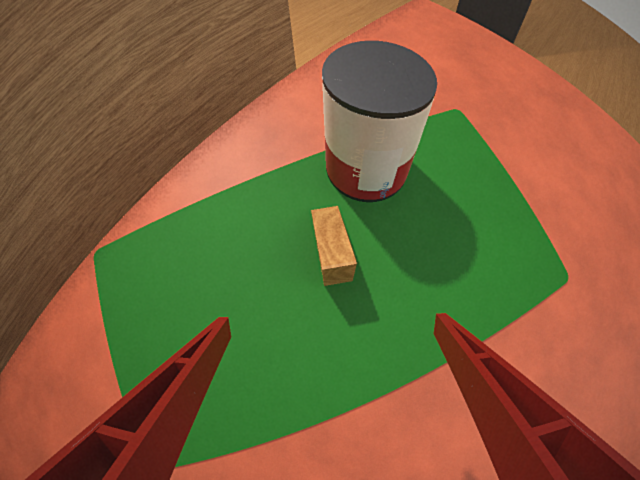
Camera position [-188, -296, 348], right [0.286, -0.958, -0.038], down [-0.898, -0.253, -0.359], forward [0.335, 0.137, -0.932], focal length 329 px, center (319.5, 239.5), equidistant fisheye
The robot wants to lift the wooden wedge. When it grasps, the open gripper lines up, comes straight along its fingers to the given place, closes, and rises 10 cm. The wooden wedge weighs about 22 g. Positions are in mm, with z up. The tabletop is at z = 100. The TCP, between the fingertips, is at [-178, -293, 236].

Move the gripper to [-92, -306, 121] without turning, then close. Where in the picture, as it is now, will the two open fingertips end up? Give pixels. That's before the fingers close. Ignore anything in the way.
[332, 237] and [425, 235]

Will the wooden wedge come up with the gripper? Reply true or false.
false

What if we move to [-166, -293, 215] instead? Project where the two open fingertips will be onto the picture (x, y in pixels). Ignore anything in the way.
[254, 307] and [425, 304]

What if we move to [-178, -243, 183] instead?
[177, 307] and [306, 310]

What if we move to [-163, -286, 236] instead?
[226, 281] and [424, 278]

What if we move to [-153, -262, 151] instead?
[240, 289] and [353, 288]

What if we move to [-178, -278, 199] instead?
[224, 325] and [378, 325]

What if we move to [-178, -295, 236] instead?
[233, 328] and [438, 324]

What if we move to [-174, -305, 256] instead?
[251, 321] and [490, 312]

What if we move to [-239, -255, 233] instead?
[106, 431] and [277, 460]
